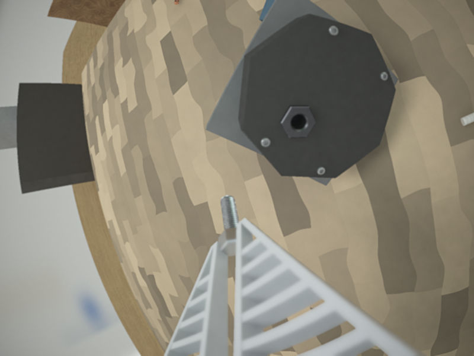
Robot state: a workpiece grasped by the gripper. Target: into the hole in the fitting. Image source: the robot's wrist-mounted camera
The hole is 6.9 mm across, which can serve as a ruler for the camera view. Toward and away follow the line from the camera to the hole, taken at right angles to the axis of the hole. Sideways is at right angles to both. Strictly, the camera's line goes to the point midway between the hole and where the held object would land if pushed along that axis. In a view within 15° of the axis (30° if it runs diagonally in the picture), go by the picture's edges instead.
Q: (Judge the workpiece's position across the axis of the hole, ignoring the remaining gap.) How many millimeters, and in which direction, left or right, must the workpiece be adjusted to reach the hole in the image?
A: 39.4 mm, right
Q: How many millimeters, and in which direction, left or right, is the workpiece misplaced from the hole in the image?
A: 39.4 mm, left
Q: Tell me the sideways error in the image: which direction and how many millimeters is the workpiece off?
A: Left, 39.4 mm
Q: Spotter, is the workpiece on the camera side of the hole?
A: No
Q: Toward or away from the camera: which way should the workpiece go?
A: Toward the camera
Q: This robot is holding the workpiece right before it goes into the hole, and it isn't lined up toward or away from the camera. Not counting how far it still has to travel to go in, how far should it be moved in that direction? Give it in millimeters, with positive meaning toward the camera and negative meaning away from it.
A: +13.6 mm
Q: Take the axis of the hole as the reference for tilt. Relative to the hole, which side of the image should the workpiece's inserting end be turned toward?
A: Right
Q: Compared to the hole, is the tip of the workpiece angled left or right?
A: Left.
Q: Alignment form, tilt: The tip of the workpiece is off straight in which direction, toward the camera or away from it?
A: The tip is off straight by 7° toward the camera.
